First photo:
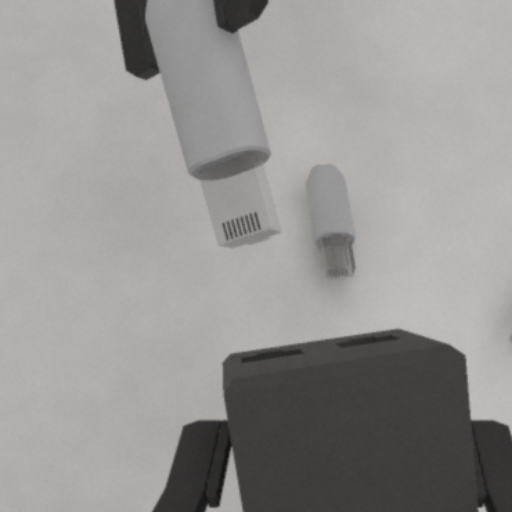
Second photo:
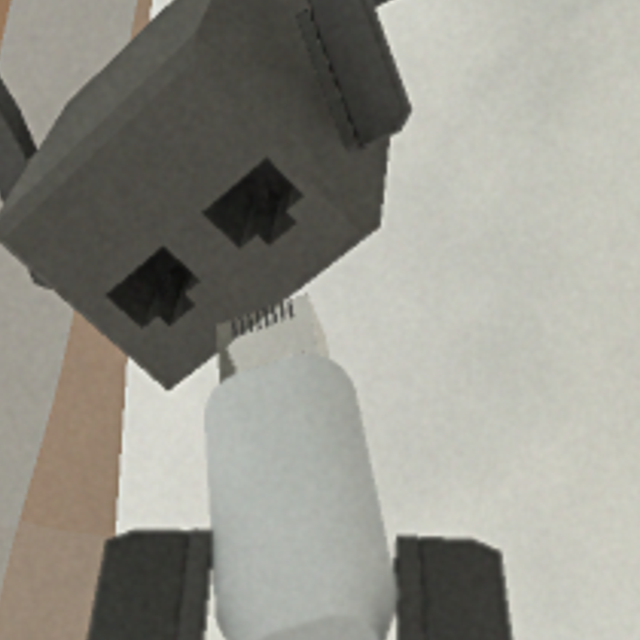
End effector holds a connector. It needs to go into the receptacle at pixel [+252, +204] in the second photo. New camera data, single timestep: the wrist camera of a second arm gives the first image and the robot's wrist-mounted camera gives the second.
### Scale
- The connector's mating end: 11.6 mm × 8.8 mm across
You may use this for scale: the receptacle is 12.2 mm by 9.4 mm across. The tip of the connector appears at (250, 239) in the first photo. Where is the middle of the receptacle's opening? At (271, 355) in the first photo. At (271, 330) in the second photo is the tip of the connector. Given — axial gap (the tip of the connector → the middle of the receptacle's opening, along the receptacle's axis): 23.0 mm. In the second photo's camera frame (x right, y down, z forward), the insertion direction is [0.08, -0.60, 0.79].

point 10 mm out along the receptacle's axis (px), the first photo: (264, 305)
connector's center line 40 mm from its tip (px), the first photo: (196, 41)
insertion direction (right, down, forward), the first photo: [0.12, 0.97, 0.19]
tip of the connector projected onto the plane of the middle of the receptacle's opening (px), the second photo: (291, 239)
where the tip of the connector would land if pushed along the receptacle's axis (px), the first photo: (267, 351)
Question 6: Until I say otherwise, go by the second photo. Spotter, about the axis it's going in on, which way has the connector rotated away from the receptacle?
Clockwise
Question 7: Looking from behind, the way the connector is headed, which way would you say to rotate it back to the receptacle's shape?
Counterclockwise.
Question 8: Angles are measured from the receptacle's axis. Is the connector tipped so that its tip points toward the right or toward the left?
Its tip points toward the left.
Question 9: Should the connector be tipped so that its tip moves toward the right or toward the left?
Its tip should move toward the right.
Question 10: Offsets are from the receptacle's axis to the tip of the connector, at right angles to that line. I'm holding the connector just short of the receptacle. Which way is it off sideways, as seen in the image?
Right.
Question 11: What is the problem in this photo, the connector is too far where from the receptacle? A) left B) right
B
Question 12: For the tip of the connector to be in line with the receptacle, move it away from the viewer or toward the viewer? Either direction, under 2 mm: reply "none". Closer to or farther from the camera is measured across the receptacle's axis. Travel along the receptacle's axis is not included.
toward
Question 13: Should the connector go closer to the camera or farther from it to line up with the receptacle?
Closer
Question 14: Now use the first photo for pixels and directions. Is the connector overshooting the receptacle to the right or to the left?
left
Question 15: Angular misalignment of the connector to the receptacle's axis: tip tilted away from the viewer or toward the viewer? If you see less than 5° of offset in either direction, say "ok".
toward
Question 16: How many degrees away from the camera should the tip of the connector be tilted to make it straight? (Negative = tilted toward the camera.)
9°
